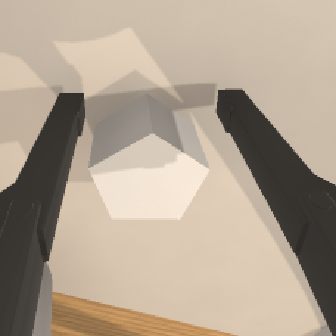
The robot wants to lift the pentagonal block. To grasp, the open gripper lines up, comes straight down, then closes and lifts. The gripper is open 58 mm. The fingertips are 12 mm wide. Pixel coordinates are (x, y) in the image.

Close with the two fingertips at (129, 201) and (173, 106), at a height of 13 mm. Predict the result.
It's held firmly, and lifts cleanly.
